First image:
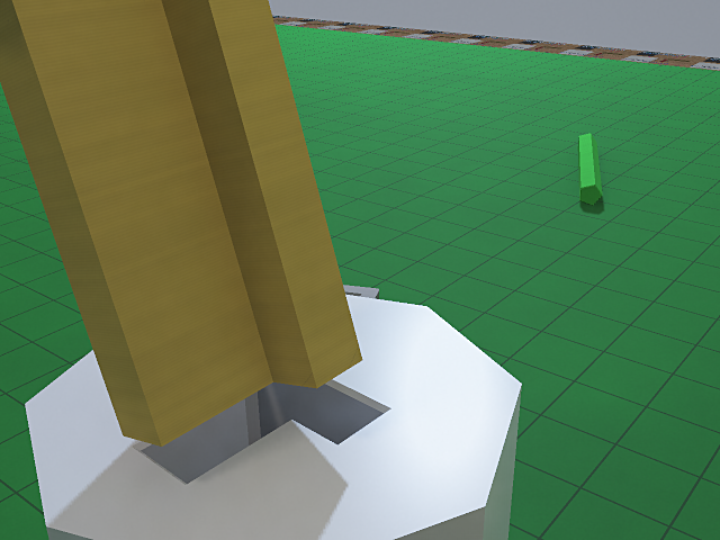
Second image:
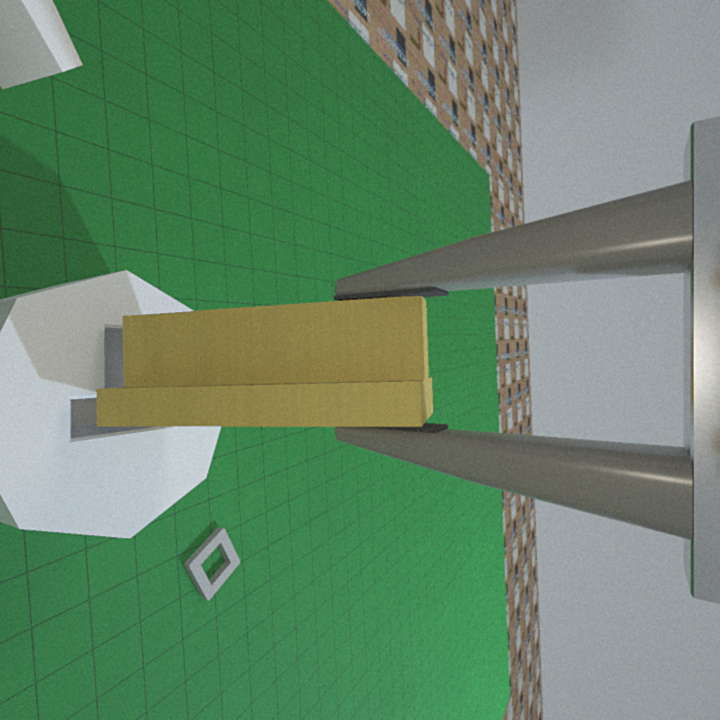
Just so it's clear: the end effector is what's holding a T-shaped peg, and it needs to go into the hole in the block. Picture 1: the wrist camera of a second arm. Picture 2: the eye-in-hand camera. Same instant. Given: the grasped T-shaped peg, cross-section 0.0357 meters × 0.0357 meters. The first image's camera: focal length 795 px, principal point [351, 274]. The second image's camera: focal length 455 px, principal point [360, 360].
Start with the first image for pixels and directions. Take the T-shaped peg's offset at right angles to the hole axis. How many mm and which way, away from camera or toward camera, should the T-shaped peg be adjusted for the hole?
3 mm away from the camera.

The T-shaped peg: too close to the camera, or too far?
Too close

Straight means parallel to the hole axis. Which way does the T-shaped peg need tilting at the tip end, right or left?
Left

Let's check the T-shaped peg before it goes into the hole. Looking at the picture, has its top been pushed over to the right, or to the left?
Left

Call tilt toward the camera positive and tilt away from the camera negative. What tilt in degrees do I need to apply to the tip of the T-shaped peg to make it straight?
-13.6°

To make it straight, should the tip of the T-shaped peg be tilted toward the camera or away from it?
The tip should be tilted 13.6° away from the camera.

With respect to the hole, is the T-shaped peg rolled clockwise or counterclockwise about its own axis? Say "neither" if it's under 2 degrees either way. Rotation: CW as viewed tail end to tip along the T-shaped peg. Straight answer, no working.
neither
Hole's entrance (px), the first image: [244, 414]
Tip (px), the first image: [226, 393]
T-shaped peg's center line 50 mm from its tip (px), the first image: [140, 117]
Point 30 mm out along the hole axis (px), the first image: [231, 268]
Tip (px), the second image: [136, 368]
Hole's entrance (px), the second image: [126, 379]
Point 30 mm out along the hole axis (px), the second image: [180, 379]
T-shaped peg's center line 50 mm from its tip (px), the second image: [268, 363]
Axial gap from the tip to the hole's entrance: 7 mm
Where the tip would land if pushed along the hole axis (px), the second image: [125, 368]
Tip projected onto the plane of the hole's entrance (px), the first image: [229, 424]

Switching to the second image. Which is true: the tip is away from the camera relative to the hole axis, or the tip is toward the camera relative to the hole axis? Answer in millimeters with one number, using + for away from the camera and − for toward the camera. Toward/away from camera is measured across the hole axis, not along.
0

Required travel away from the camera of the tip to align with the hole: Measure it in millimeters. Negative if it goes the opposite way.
0
